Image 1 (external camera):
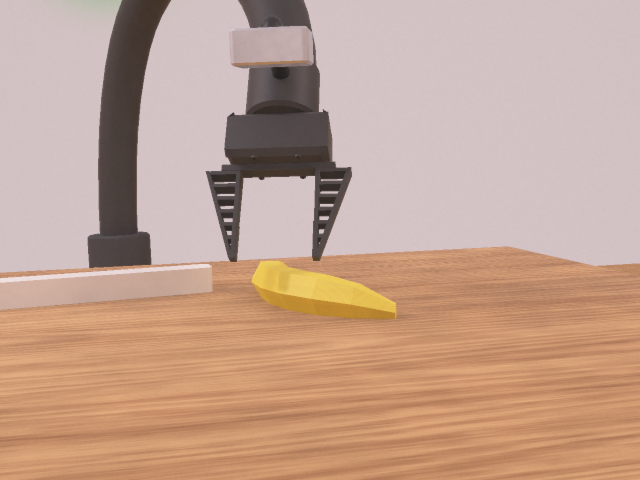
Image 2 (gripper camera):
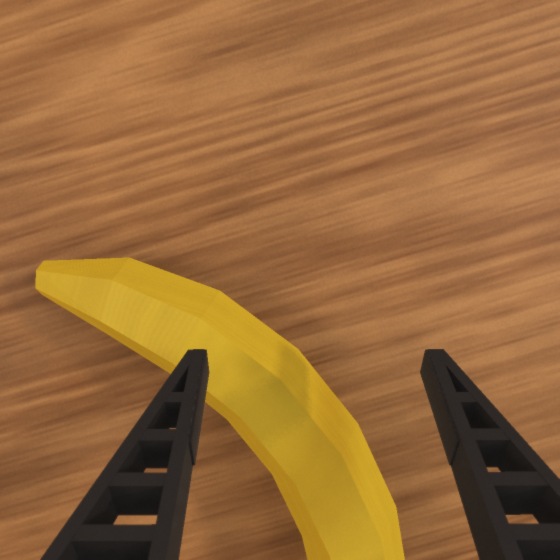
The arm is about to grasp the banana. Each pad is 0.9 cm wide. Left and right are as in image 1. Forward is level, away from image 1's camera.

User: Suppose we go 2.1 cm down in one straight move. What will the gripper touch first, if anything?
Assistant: The banana
